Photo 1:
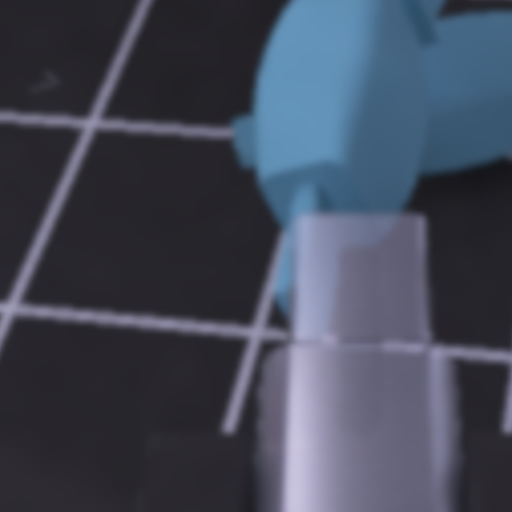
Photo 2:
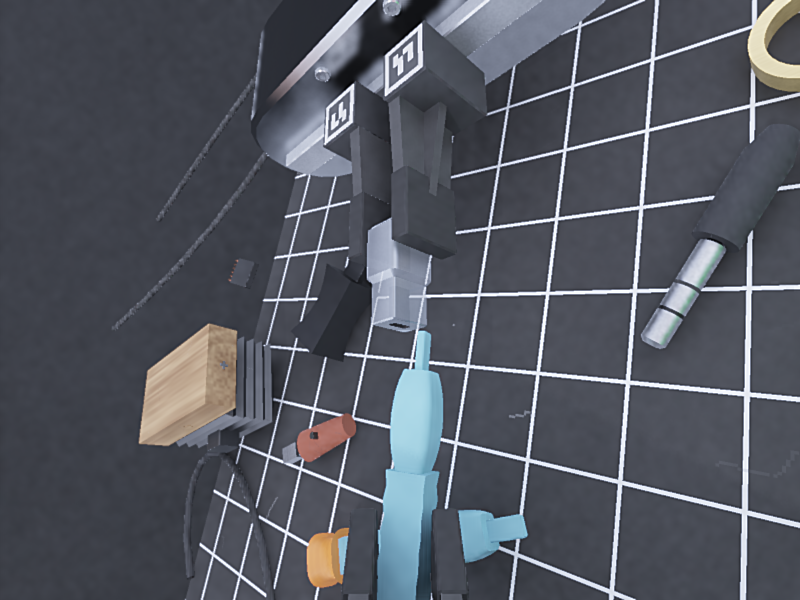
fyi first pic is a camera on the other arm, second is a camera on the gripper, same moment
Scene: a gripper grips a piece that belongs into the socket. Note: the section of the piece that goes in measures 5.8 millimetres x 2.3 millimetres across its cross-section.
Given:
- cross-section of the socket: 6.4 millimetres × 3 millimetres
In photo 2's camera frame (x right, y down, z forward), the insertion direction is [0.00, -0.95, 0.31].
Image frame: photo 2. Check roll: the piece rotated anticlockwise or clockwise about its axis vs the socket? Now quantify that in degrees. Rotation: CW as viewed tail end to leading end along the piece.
clockwise, 24.4°
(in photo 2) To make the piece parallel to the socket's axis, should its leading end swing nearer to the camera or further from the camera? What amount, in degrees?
further, 4.9°
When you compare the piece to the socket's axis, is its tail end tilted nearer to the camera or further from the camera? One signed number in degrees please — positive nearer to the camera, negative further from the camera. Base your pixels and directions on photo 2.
-4.9
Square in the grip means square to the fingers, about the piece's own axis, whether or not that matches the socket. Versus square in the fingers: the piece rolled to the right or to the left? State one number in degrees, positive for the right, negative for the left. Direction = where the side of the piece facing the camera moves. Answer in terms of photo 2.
-21.8
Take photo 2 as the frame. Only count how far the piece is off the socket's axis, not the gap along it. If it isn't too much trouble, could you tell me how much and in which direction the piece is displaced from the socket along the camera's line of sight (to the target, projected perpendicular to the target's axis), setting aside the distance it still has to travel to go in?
0.8 mm away from the camera
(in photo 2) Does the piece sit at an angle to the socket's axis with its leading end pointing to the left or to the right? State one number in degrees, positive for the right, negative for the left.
5.6
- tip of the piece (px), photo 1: (300, 315)
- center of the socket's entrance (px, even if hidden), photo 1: (358, 279)
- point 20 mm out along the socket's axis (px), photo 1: (358, 93)
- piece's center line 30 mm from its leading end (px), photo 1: (353, 52)
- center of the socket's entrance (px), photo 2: (399, 325)
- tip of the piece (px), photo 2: (424, 332)
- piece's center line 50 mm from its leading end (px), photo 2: (408, 529)
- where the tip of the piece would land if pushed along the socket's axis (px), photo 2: (424, 326)
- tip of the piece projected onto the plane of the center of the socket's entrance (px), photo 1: (299, 335)
